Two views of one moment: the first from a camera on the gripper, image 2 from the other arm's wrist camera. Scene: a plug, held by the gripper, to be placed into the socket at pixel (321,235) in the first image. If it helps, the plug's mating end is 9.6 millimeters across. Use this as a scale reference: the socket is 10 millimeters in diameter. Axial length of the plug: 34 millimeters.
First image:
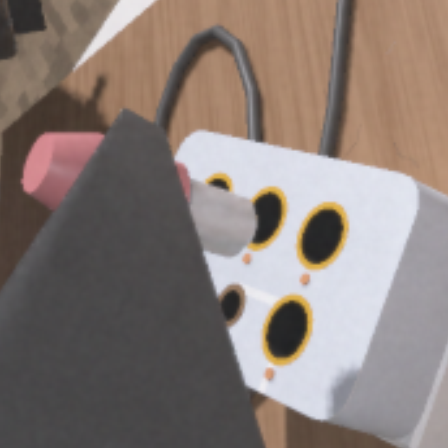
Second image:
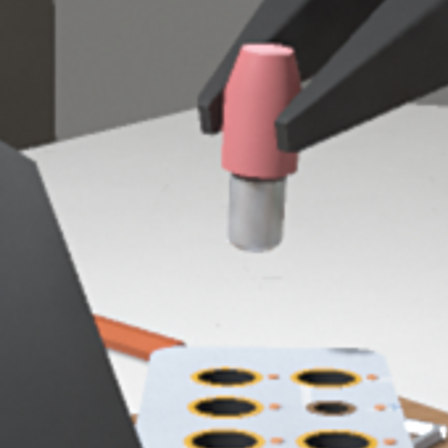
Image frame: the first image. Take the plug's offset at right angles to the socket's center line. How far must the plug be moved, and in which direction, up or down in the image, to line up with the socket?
3.9 mm up
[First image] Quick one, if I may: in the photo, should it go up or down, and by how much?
Up, 3.9 mm
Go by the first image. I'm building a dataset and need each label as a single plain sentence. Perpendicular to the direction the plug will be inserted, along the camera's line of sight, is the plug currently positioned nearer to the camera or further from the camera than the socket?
It is positioned nearer to the camera.
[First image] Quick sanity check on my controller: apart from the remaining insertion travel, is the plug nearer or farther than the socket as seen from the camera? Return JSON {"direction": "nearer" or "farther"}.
{"direction": "nearer"}
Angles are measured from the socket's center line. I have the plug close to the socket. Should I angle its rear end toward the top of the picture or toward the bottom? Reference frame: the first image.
Top
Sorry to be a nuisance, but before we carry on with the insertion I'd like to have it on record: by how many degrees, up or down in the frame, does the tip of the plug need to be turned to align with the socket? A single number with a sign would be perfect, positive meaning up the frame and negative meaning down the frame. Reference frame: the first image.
-3°
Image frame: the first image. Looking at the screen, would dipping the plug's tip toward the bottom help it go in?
Yes
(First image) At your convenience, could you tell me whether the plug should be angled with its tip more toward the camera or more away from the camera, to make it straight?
Away
